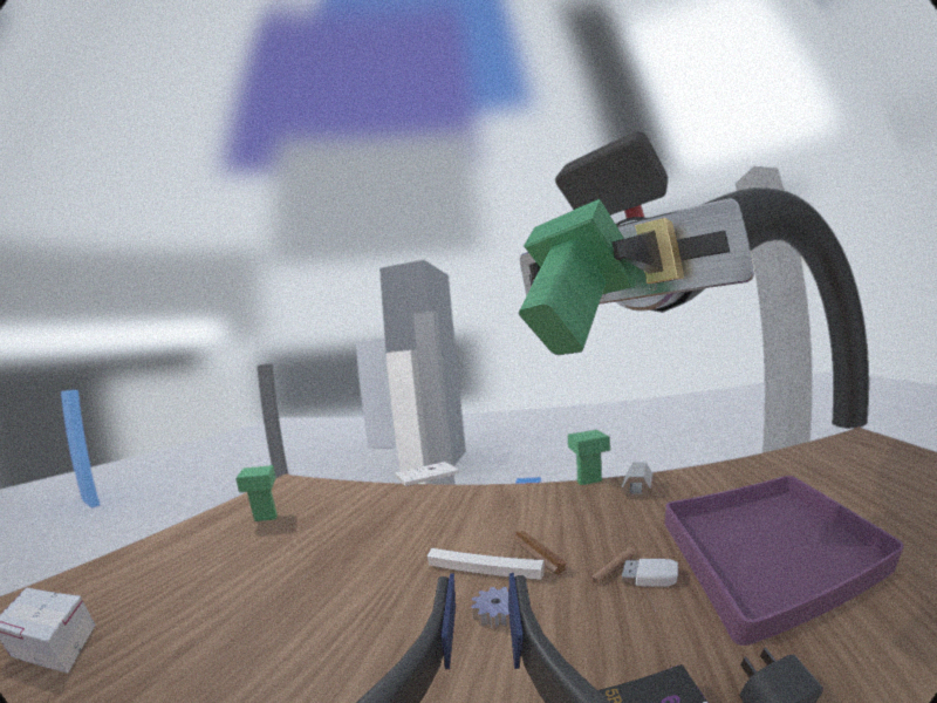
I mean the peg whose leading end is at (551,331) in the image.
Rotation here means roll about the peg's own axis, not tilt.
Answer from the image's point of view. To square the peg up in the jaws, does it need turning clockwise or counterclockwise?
Clockwise
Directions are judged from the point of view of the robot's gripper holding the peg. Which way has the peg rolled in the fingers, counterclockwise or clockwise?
Clockwise
